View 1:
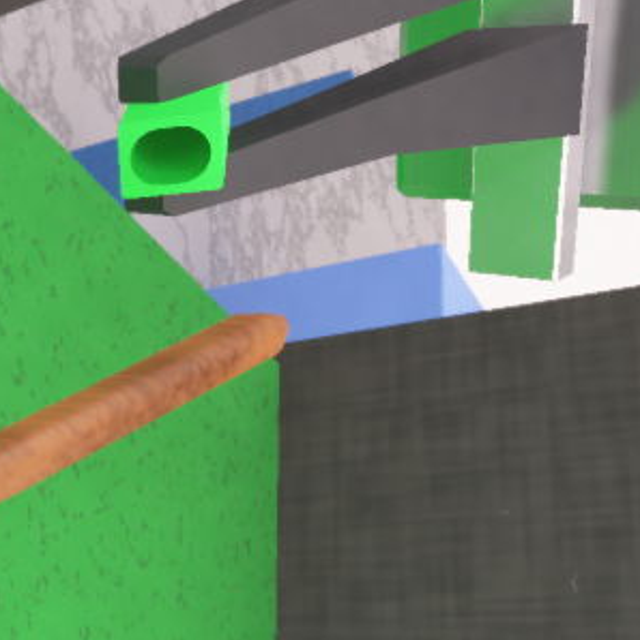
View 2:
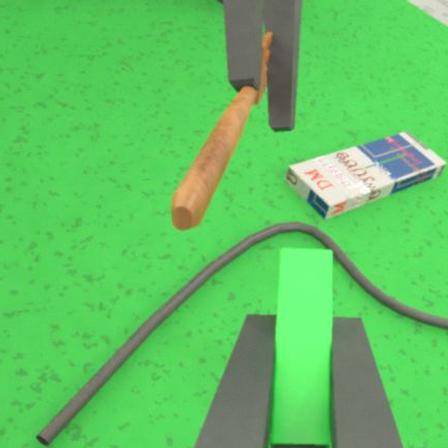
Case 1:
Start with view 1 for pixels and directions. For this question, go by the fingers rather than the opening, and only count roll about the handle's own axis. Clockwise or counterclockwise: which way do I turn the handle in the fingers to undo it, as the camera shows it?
clockwise
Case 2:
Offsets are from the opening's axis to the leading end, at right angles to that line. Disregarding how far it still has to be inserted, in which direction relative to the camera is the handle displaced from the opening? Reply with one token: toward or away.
away
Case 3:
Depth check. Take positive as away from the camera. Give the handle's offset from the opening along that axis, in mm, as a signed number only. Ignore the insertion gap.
+21
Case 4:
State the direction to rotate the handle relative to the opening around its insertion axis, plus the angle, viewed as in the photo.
clockwise, 5.7°
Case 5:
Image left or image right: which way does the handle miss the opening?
Image right
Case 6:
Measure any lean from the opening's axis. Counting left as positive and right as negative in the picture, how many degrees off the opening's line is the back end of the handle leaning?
29.7°
